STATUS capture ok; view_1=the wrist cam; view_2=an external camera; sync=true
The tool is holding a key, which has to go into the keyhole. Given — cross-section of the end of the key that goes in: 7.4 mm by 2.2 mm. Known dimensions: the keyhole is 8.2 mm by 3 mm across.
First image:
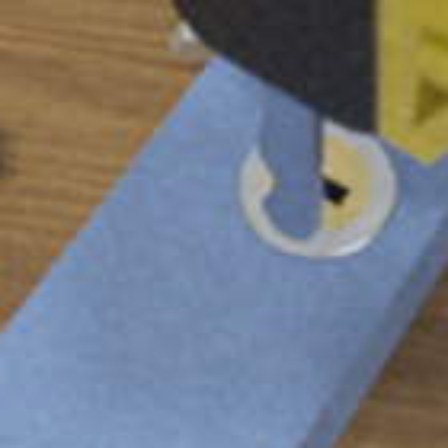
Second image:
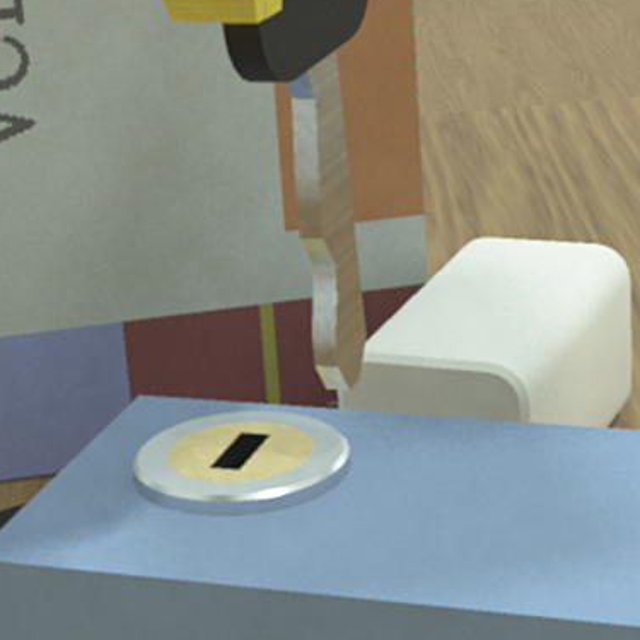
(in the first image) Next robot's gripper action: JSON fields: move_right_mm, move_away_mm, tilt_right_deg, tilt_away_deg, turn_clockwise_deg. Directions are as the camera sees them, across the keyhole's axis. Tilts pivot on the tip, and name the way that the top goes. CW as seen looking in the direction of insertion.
{"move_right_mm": 3.2, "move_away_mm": 9.2, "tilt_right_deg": 1, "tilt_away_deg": -2, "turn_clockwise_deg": -4}
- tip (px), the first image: (289, 228)
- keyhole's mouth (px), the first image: (317, 183)
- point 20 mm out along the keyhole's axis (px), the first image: (321, 97)
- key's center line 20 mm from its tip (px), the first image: (287, 135)
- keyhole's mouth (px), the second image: (240, 451)
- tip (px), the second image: (342, 384)
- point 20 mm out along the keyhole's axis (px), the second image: (222, 241)
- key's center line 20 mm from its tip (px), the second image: (319, 169)
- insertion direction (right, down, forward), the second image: [0.09, 0.92, 0.39]
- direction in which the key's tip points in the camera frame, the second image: [0.13, 0.91, 0.40]
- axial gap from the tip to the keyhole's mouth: 6 mm
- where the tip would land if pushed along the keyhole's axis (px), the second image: (347, 450)
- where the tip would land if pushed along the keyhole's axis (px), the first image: (289, 251)
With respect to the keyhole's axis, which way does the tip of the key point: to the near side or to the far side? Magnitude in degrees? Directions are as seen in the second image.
1 degree to the far side
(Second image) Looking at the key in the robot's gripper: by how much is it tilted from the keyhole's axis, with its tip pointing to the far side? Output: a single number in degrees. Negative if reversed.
1
